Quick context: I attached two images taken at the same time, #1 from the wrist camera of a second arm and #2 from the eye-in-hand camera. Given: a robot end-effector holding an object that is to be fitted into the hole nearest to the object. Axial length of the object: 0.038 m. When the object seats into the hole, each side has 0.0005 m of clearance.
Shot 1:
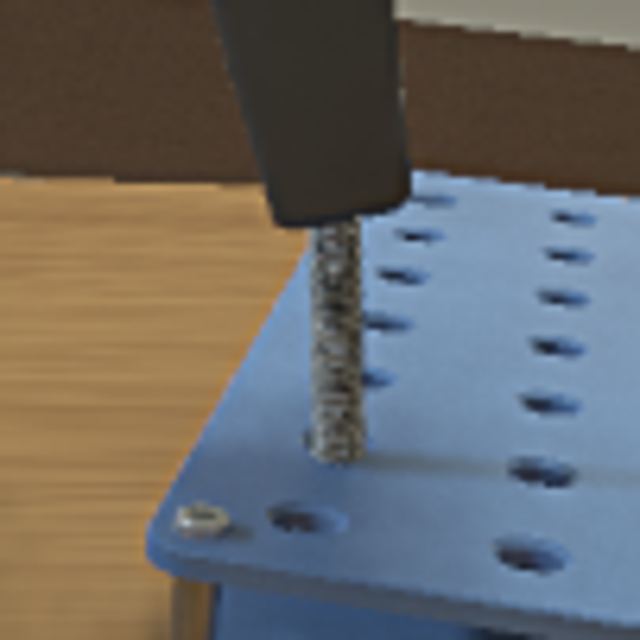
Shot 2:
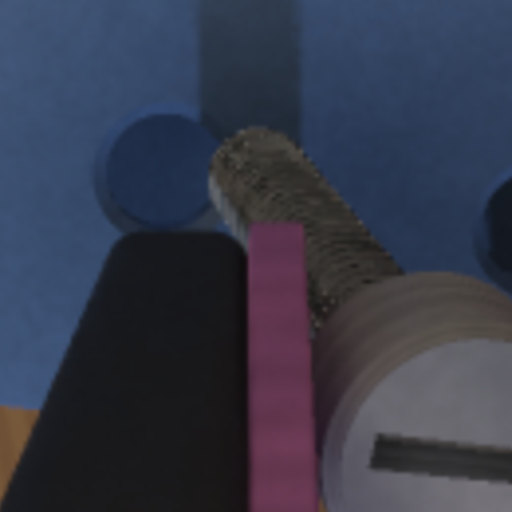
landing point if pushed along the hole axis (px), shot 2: x=254, y=172
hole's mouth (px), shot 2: x=166, y=174
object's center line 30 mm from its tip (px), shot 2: x=407, y=380
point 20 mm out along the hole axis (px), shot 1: x=355, y=270
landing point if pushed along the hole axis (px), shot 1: x=339, y=458
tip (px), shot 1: x=339, y=453
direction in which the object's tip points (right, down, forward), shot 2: [-0.22, -0.23, 0.95]
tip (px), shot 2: x=255, y=174
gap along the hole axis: 0.6 mm
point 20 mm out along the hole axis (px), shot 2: x=197, y=251
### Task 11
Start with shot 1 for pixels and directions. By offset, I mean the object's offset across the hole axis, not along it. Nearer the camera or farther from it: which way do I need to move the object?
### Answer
Farther from it.
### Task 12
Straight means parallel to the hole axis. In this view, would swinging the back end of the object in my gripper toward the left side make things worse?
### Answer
Yes
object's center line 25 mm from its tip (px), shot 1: x=335, y=241
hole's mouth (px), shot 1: x=337, y=440
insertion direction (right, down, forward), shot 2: [-0.12, -0.11, 0.99]
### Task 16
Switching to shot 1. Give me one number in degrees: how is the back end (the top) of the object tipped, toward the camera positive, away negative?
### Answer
+6°
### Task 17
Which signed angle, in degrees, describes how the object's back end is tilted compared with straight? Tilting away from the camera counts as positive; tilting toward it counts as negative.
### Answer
-6°
